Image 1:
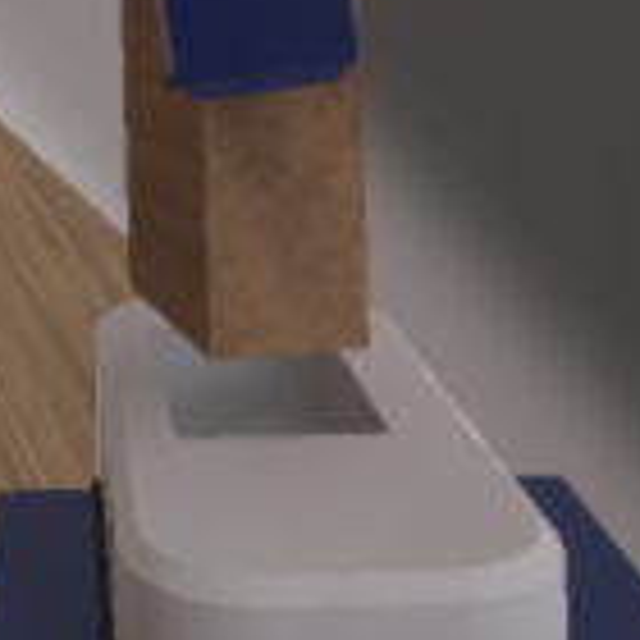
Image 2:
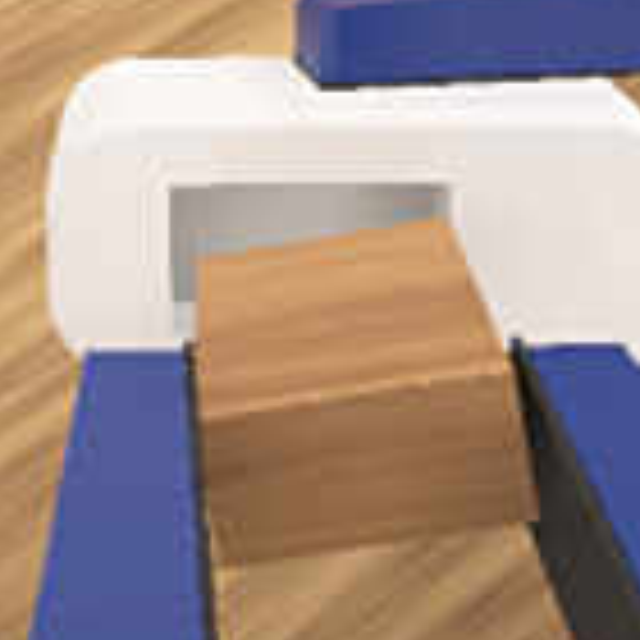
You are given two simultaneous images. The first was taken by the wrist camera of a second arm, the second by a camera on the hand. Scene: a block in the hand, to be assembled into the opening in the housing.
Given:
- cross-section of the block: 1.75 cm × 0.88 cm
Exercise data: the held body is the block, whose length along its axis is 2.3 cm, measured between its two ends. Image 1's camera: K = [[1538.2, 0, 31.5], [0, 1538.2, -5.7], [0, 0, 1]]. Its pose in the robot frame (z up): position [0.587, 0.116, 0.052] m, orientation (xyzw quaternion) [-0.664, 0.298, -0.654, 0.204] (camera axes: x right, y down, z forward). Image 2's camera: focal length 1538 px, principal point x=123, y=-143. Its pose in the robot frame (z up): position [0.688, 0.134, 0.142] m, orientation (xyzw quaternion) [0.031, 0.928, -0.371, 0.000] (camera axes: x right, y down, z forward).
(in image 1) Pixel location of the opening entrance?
x=256, y=374
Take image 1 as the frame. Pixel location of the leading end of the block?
x=239, y=315
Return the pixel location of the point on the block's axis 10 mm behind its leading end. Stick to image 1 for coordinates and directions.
x=234, y=144
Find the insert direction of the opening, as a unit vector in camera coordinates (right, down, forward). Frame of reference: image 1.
[0.03, 1.00, 0.07]
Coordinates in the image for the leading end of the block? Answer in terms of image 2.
x=333, y=297
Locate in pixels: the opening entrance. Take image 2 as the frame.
x=309, y=260
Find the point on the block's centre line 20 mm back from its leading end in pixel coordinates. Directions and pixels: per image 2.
x=359, y=440
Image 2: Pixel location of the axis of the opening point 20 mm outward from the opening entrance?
x=341, y=388
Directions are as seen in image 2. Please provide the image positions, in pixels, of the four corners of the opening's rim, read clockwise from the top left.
x=169, y=184, x=450, y=182, x=449, y=335, x=170, y=336
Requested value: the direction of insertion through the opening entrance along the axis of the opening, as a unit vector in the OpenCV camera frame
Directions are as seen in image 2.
[0.03, -0.12, 0.99]
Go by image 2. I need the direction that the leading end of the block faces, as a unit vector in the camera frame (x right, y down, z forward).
[0.06, -0.12, 0.99]
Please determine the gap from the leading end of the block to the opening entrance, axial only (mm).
4 mm
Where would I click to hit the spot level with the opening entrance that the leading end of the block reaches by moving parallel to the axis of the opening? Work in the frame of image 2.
x=327, y=274
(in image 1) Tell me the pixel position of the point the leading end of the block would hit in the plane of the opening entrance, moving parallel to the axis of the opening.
x=240, y=382
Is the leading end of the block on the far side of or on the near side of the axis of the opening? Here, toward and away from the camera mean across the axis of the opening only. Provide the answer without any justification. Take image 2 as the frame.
far side
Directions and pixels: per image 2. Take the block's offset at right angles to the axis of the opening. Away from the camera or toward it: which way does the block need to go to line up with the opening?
toward
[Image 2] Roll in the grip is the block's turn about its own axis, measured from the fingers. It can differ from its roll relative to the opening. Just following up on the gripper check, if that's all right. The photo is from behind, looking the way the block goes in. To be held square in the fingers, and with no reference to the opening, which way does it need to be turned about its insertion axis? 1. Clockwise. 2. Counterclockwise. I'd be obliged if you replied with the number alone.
1
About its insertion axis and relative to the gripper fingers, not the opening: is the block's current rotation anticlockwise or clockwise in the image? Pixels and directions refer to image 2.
anticlockwise
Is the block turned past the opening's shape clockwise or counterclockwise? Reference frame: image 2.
counterclockwise
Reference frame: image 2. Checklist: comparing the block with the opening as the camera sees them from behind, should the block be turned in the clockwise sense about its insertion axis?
Yes
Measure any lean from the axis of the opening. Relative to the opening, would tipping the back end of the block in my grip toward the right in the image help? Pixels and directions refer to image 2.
Yes
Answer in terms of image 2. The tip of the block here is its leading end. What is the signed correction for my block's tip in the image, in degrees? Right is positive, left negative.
-2°
